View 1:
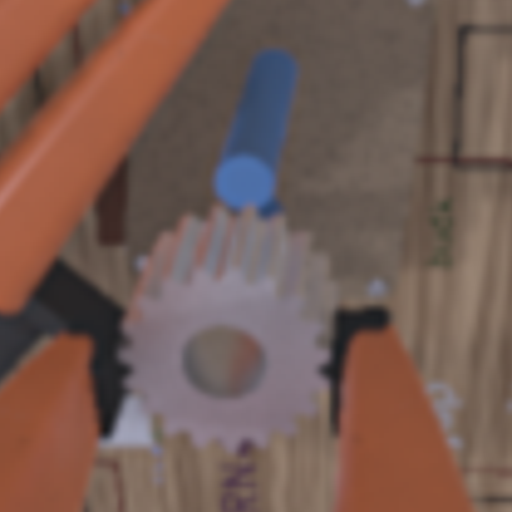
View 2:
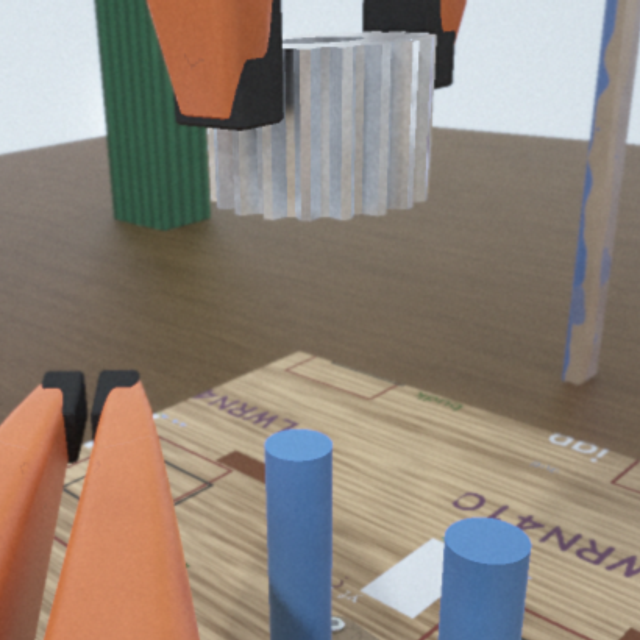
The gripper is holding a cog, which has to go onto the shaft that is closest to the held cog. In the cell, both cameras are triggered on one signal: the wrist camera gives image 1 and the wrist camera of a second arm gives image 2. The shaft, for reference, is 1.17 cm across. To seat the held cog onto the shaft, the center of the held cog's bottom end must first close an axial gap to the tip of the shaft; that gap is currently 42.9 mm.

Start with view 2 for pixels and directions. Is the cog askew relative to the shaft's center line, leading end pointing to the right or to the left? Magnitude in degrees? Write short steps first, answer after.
Leading end at [318, 194]
20 mm back along its center line: [318, 58]
If it were straight, that would be at [318, 58]
The difference has a component of 0.0 px to the left
At about 6.9 px/mm, that's 0.0 / 6.9 = 0.0 mm
Its tail end leans asin(0.0 / 20) = 0° that way
=> 0 degrees
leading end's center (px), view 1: [239, 293]
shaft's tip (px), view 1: [244, 183]
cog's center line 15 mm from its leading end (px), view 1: [229, 338]
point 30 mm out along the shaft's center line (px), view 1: [227, 250]
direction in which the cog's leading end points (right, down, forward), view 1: [0.00, -0.49, 0.87]
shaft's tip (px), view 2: [298, 444]
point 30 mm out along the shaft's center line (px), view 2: [296, 277]
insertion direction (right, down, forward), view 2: [0.05, 0.92, 0.40]
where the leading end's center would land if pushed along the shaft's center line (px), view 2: [318, 440]
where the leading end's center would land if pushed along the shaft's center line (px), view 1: [261, 191]
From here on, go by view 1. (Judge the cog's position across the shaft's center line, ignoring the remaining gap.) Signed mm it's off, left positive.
-3.6 mm
